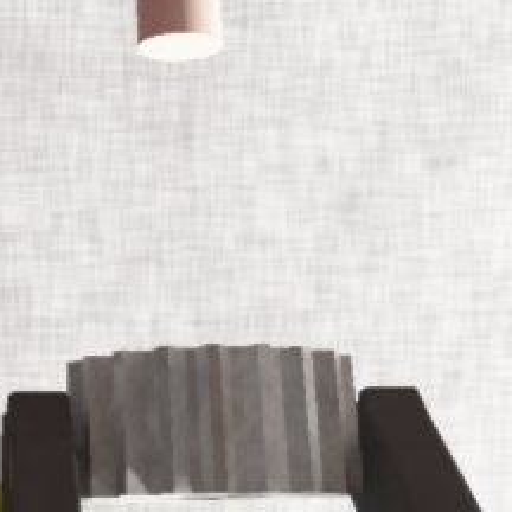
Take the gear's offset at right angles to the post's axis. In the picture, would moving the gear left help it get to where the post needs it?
Yes
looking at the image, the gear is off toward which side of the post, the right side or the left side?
the right side
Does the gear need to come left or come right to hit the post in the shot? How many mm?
Left, 1 mm
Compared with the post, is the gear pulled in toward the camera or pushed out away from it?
Pushed out
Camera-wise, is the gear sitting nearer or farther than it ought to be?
farther
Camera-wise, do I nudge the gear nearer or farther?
nearer
